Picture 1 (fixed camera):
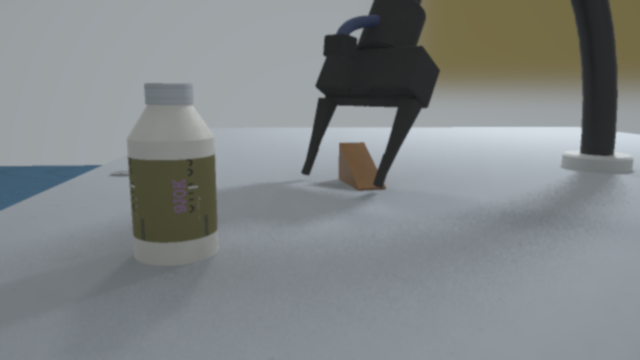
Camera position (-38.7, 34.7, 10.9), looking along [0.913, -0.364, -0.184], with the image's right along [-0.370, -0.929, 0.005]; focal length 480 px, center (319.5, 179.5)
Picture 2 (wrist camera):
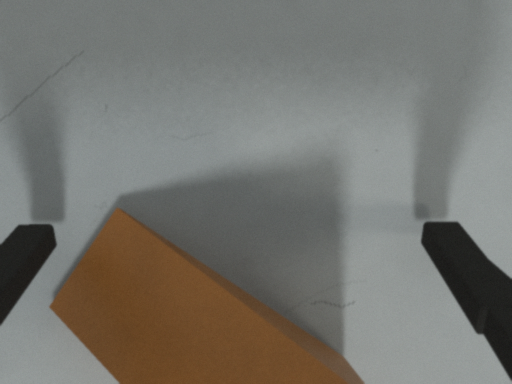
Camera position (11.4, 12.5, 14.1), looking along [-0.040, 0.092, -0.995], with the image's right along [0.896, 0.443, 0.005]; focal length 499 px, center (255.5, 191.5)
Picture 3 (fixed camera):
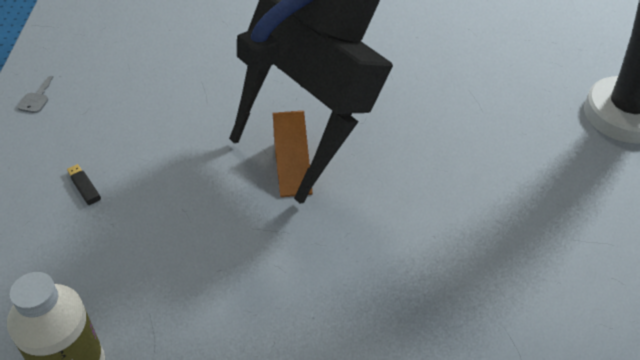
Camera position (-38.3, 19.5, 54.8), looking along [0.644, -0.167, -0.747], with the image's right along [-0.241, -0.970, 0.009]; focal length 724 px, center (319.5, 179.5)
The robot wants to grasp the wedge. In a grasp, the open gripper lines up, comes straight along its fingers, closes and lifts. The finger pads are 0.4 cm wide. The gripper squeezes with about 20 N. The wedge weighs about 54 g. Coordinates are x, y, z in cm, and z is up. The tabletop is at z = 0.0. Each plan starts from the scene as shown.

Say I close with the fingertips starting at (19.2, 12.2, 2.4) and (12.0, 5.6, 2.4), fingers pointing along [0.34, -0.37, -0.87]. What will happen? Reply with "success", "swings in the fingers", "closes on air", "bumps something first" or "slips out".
slips out

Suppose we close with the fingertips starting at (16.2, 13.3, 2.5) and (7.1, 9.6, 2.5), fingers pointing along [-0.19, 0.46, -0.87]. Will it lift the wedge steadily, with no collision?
No.

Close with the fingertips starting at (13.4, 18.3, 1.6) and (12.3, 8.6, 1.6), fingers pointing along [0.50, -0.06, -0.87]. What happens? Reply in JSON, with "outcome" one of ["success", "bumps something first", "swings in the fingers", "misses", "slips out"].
{"outcome": "bumps something first"}

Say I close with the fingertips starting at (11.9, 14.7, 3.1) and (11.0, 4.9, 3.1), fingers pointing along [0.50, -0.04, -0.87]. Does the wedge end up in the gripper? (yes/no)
no

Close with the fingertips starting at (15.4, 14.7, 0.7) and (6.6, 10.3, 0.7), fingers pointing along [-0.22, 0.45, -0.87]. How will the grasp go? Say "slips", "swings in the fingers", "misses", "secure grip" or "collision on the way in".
slips

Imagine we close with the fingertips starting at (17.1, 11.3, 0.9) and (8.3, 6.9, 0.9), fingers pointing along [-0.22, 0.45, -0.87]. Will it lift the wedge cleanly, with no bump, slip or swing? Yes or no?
No
